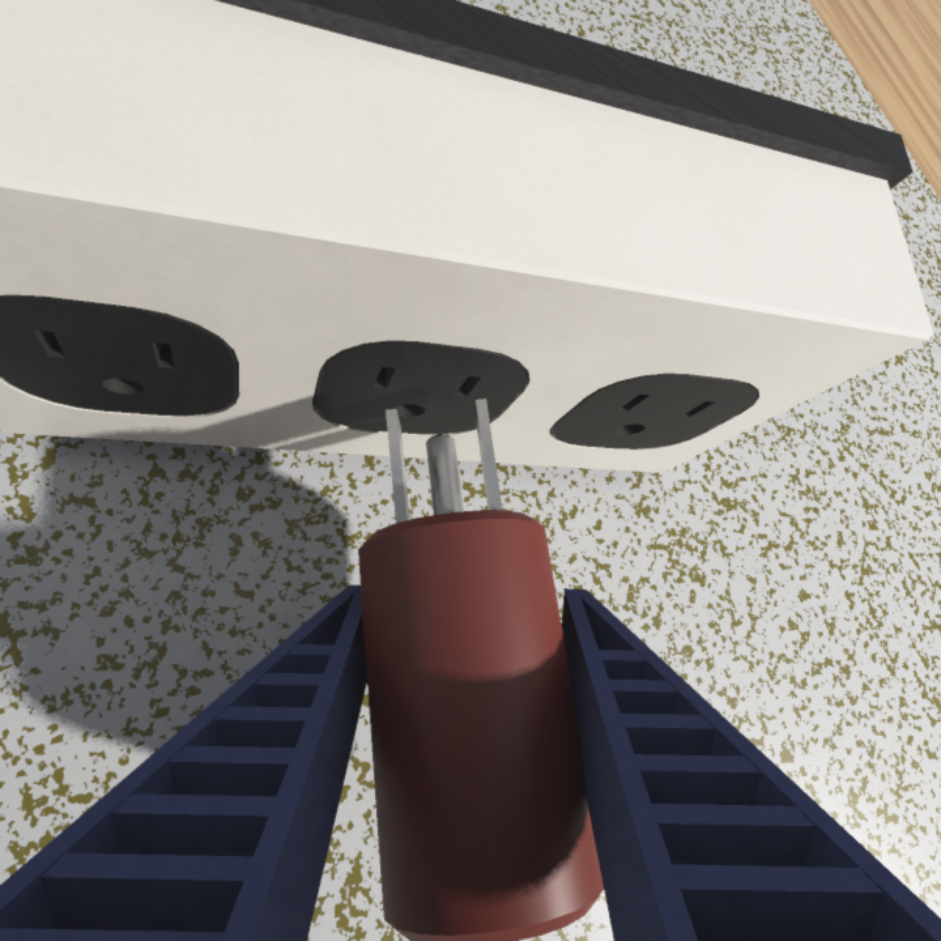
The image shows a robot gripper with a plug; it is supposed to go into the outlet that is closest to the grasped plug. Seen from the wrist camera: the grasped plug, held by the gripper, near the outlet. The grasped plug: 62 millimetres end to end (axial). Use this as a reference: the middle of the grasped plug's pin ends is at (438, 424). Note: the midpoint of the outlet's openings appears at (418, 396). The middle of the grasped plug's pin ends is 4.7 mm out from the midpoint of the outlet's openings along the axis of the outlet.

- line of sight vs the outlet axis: 66°
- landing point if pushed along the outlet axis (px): (437, 396)

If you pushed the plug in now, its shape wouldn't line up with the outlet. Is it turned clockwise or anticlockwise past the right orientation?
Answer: It's turned anticlockwise past it.

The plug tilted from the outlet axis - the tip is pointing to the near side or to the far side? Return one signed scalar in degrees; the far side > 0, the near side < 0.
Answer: +1

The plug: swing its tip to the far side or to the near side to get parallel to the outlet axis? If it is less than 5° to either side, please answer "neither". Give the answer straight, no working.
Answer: neither
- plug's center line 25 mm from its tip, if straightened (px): (444, 589)
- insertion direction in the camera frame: [-0.05, -0.95, 0.31]

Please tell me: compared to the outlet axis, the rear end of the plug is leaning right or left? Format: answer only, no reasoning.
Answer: right

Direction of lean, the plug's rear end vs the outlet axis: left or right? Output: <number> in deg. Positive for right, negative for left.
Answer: +4
